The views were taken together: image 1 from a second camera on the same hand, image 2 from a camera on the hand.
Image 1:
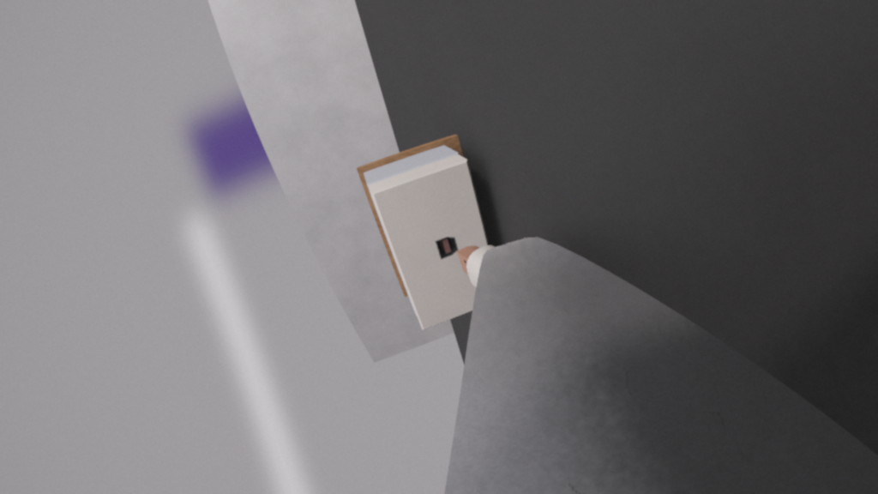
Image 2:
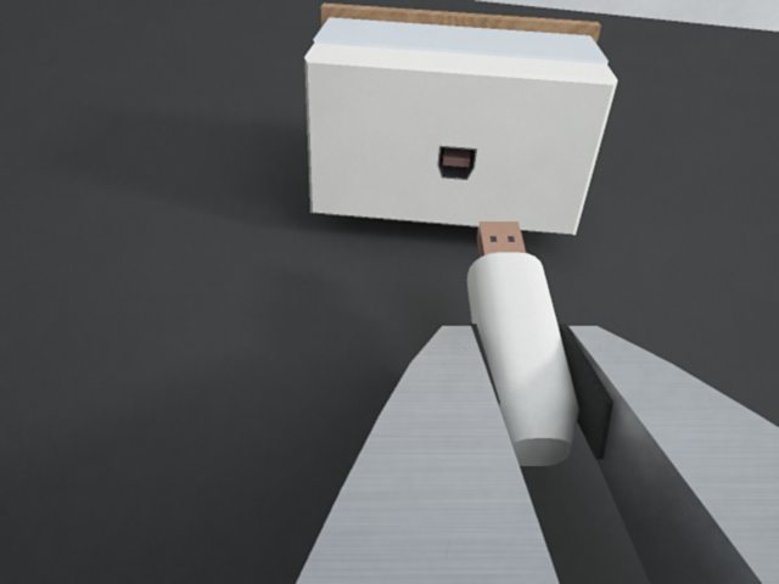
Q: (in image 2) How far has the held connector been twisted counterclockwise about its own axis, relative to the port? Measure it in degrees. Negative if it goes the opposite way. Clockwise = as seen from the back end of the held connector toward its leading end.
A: +2
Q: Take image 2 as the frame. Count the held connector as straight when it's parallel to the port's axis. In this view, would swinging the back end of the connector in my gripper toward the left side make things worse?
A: No
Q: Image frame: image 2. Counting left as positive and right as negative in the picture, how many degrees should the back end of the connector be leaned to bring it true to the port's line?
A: 4°
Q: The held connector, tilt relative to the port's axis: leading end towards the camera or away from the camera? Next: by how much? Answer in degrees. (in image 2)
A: Towards, 10 deg
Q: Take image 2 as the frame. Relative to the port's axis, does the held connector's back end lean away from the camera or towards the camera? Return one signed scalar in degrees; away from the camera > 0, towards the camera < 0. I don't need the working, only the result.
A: +10
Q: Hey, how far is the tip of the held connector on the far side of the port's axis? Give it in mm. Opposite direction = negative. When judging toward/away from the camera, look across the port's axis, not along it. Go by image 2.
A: +3.4
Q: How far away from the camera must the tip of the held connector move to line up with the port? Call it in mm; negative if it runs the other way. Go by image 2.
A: -3.4
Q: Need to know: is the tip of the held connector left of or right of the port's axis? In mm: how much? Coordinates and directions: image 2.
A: Right, 8.0 mm
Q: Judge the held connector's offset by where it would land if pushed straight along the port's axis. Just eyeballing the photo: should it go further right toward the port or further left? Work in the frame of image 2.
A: It should go further left.
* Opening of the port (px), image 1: [447, 246]
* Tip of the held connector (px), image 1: [468, 256]
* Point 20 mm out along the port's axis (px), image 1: [461, 267]
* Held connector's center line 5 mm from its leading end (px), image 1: [475, 260]
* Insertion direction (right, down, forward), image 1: [-0.25, -0.39, 0.89]
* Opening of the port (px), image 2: [456, 163]
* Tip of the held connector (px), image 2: [496, 234]
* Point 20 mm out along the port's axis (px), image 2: [456, 202]
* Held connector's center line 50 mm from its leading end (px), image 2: [537, 451]
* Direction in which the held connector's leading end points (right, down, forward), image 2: [0.00, -0.72, 0.69]
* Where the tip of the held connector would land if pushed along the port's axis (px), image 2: [489, 173]
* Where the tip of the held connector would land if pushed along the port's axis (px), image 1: [446, 227]
